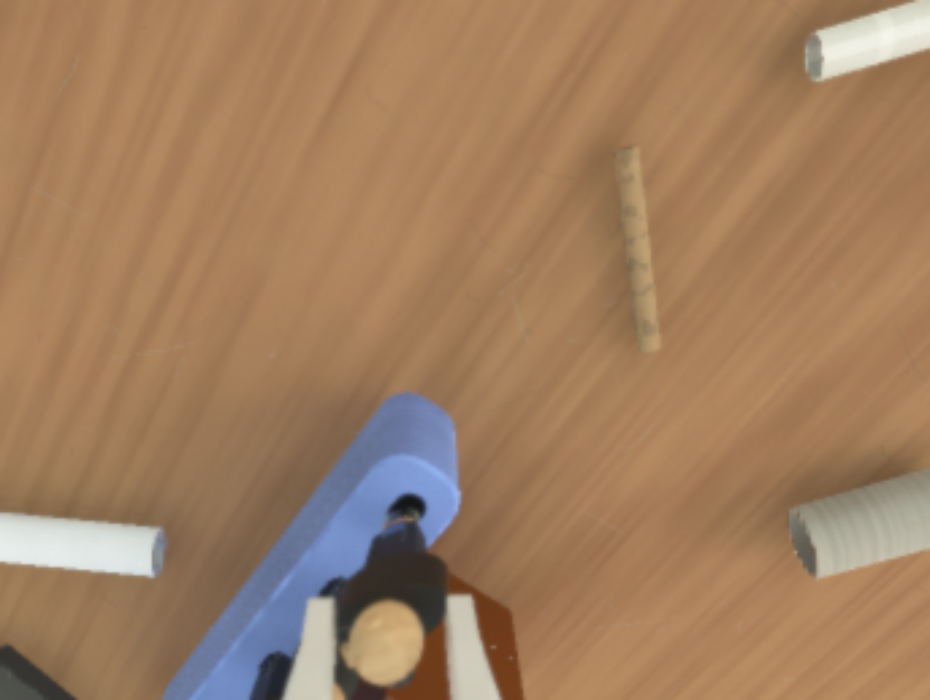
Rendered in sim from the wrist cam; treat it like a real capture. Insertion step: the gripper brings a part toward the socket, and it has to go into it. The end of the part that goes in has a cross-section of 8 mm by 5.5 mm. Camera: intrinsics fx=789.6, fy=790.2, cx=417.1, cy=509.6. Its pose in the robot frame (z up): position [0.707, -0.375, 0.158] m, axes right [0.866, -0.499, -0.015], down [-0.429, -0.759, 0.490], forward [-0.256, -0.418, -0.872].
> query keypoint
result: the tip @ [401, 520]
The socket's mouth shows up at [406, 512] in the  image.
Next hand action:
Swing the part's back end 6° away from the viewer, pivoting on its tip. Roll it 29° anticlockwise, as seen from its back end. Shift the part 0.9 mm to the right and 1.4 mm toward the viewer. Then slide it straight in.

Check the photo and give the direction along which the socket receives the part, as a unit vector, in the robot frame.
[0.00, 0.00, -1.00]

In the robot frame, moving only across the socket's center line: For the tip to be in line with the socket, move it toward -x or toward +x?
+x

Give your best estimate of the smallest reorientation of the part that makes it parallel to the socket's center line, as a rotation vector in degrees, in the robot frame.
[6, -2, 0]

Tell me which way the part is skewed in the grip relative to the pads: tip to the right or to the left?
Right

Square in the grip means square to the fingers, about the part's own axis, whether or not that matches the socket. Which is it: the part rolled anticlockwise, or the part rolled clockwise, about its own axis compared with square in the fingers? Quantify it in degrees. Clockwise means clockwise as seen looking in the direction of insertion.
25° anticlockwise
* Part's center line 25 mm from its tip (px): [394, 574]
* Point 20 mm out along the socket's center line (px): [403, 562]
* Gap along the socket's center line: 1.3 mm
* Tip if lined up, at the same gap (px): [406, 515]
